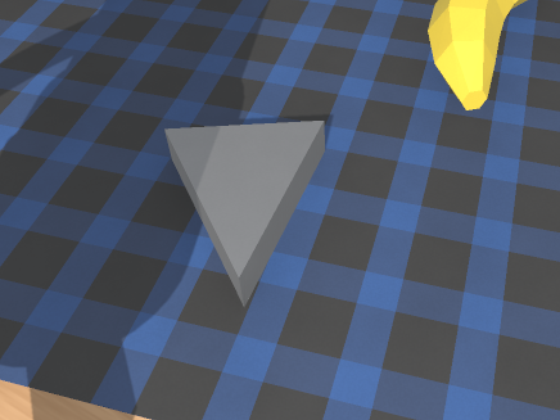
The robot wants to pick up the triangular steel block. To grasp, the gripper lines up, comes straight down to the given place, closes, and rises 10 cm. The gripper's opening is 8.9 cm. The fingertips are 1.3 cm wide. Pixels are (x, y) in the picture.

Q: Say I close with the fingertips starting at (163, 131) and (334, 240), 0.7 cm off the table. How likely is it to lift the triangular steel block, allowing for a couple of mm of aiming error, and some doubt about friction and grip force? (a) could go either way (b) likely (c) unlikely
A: a
